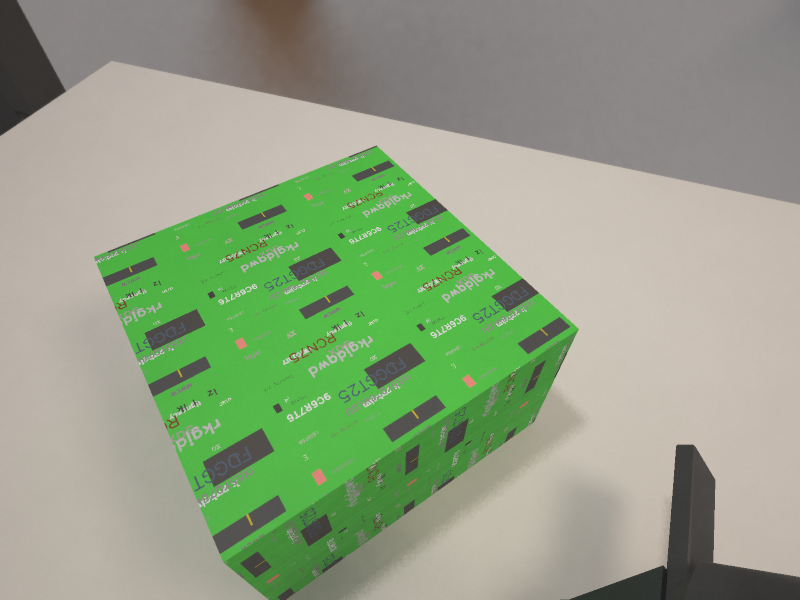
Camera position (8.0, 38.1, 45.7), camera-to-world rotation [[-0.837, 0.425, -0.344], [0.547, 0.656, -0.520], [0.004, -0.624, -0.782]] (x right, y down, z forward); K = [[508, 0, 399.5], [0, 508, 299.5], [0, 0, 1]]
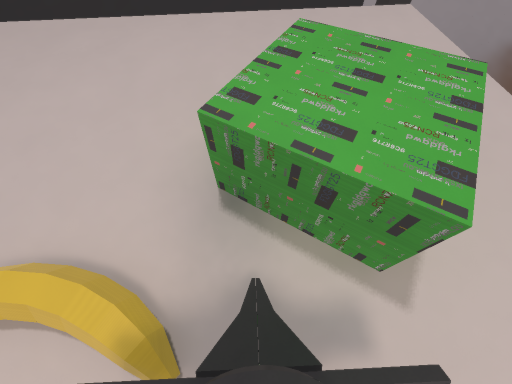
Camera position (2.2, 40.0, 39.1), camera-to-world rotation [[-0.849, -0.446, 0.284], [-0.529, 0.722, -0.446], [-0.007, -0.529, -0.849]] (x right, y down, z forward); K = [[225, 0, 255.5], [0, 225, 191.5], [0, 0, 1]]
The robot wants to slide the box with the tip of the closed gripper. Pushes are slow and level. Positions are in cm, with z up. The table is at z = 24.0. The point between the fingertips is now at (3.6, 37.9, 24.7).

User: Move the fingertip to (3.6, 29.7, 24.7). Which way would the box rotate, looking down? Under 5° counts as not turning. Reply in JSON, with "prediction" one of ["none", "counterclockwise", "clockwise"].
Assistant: {"prediction": "none"}

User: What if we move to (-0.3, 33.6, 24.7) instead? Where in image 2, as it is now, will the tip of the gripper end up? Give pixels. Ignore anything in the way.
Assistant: (343, 257)

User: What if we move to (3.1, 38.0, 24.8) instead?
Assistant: (262, 290)

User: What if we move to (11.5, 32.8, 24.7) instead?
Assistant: (205, 171)
